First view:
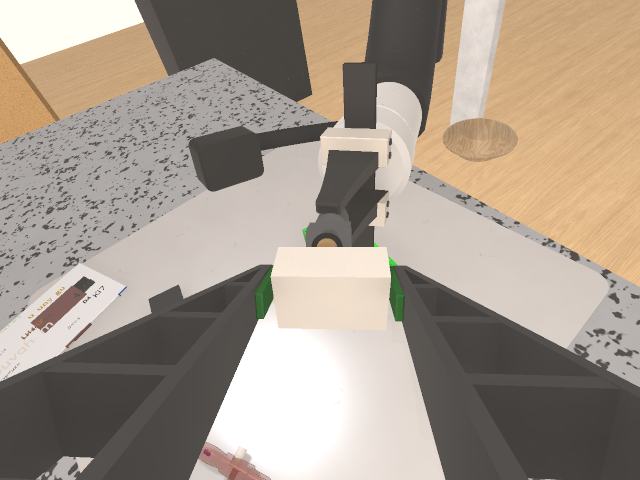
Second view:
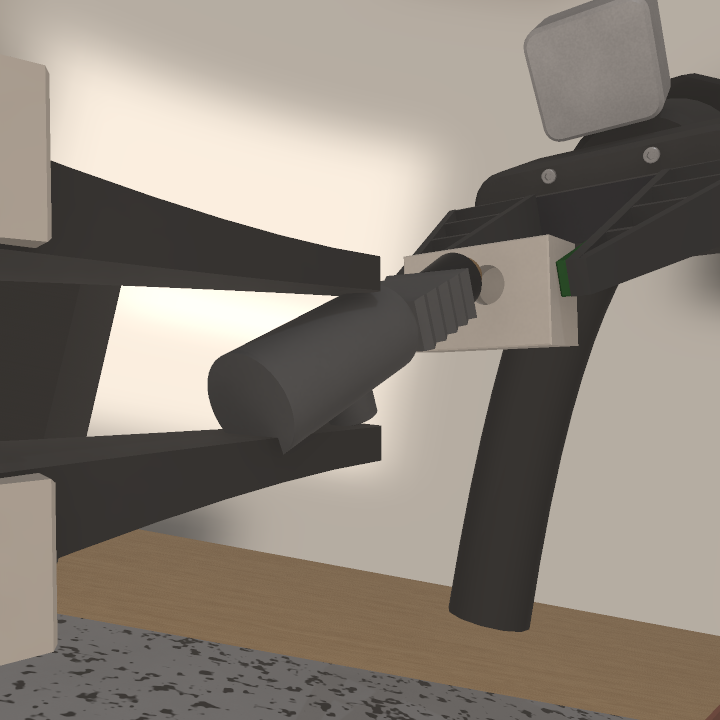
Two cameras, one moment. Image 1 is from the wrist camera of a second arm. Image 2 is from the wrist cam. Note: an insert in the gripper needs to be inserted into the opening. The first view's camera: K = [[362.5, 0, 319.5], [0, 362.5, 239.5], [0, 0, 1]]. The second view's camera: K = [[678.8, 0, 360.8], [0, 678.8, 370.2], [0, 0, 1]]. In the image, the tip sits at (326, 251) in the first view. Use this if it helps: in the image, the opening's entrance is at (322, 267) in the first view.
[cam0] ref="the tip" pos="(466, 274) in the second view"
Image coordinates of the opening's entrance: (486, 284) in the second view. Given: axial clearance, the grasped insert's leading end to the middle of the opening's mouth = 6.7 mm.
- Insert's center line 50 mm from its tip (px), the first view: (332, 225)
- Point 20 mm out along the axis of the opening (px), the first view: (324, 235)
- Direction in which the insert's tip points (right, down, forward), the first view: [-0.08, 0.23, -0.97]
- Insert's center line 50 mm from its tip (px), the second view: (328, 358)
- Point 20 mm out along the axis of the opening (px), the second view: (439, 276)
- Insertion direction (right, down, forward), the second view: [0.61, -0.02, 0.79]
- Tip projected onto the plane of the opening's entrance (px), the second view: (480, 276)
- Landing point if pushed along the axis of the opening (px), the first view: (325, 263)
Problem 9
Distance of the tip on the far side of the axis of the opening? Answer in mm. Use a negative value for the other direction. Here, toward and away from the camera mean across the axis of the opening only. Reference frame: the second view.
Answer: 2
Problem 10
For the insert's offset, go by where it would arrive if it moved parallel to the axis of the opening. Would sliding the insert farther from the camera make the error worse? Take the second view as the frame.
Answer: Yes
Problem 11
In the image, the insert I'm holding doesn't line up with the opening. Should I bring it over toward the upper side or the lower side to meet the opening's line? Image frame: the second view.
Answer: lower
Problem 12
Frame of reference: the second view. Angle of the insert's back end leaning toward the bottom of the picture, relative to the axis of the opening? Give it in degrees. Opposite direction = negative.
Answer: 20.6
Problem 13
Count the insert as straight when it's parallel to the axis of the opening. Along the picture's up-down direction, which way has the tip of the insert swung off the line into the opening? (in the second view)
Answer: Upward
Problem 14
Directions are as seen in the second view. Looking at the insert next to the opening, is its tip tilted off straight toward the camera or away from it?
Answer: Its tip is tilted off away from the camera.
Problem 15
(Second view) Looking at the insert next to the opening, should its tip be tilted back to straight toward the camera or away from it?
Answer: Its tip should be tilted back toward the camera.
